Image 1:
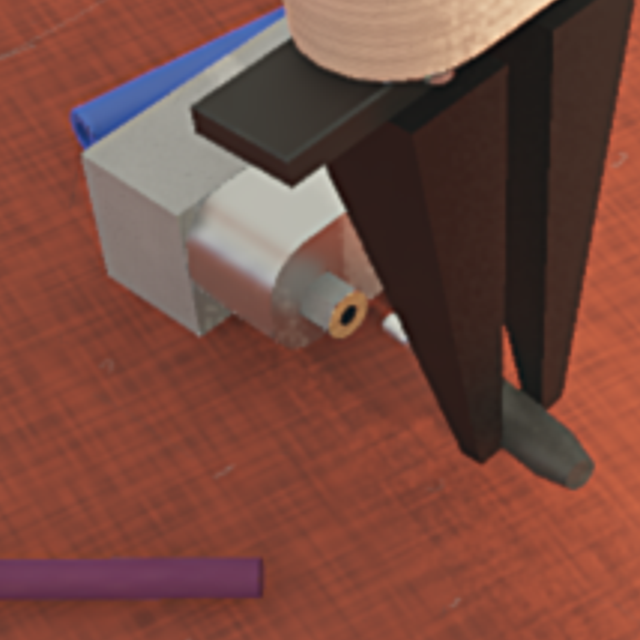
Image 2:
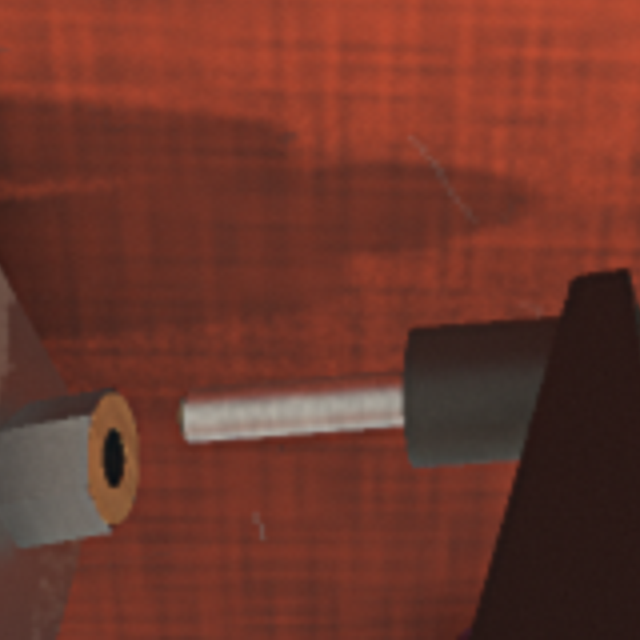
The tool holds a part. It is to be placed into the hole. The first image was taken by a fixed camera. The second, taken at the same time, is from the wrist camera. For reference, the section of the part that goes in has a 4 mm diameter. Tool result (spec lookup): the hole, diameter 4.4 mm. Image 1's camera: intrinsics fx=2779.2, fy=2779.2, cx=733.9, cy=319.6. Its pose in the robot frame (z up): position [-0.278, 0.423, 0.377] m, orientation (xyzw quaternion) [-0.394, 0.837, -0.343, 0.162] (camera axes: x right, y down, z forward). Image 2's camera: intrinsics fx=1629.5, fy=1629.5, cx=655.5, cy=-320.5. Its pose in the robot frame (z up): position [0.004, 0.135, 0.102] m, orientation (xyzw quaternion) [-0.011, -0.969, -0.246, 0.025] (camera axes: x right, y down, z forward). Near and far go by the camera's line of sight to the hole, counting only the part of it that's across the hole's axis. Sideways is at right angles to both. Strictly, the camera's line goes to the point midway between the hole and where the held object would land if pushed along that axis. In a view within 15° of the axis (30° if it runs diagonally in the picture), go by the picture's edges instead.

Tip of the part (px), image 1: (389, 321)
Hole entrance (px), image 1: (348, 315)
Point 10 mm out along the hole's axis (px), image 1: (387, 340)
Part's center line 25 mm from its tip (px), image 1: (477, 391)
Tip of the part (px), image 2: (184, 414)
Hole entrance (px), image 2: (113, 458)
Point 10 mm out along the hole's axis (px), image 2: (235, 436)
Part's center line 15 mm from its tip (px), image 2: (376, 399)
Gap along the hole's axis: 7 mm
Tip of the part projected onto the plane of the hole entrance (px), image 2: (97, 430)
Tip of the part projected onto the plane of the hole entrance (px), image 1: (362, 304)
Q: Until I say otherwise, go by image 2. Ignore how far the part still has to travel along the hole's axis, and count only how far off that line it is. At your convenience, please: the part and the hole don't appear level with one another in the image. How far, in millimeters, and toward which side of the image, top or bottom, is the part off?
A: Toward the top, 2 mm
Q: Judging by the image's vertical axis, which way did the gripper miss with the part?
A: Up
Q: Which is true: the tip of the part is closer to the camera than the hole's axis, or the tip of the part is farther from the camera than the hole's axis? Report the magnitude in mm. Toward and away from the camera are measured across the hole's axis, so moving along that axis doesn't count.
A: 3 mm closer
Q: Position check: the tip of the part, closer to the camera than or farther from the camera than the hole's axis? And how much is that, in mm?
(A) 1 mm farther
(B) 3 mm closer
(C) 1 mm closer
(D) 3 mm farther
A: B
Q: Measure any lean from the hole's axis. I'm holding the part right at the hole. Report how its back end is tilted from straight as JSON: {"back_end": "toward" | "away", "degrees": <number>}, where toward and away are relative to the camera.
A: {"back_end": "away", "degrees": 4}
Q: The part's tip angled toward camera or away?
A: toward
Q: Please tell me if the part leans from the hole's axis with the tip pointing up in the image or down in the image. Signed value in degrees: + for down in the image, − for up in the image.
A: -5
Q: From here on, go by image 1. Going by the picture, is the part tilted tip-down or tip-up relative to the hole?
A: tip-up
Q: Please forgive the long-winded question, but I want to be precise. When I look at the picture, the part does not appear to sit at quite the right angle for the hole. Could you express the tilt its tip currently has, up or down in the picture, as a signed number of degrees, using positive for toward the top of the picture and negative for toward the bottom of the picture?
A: +5°
